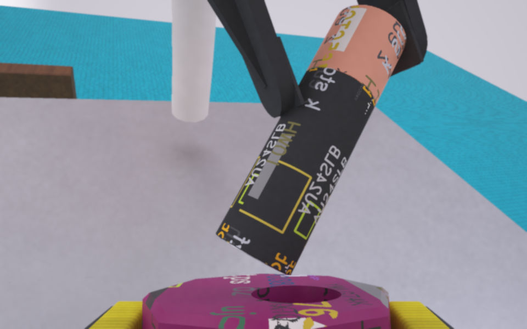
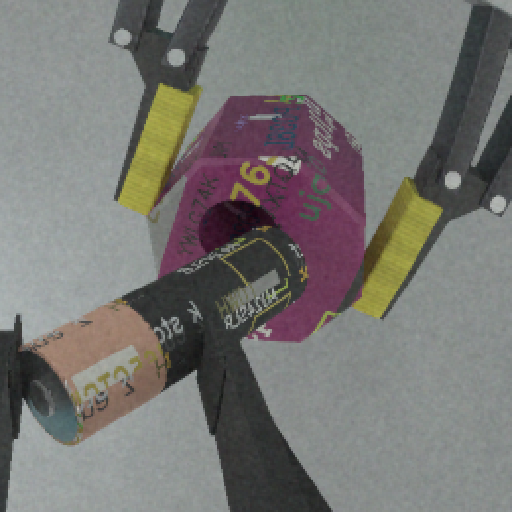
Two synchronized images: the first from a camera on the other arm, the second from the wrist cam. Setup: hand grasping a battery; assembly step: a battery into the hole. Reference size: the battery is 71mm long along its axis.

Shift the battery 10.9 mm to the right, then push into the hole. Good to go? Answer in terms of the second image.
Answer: No. That move goes the wrong way. Tilt the battery's tail end 29° to the right, pivoting on its leading end. Move the battery 10.9 mm to the left. Then guide it straight in.
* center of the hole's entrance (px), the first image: x=295, y=293
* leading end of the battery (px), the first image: x=252, y=255
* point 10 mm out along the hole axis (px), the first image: x=294, y=251
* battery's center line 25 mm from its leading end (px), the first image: x=298, y=168
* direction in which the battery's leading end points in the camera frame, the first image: [-0.47, 0.86, -0.20]
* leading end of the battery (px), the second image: x=273, y=266
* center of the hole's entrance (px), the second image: x=238, y=236
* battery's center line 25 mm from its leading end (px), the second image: x=209, y=304
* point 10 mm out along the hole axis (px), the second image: x=231, y=257
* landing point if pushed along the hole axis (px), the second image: x=278, y=245
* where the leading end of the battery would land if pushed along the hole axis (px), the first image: x=252, y=295
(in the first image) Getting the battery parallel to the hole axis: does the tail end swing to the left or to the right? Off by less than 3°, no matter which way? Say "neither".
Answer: left
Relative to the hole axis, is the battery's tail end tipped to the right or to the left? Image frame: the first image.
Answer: right
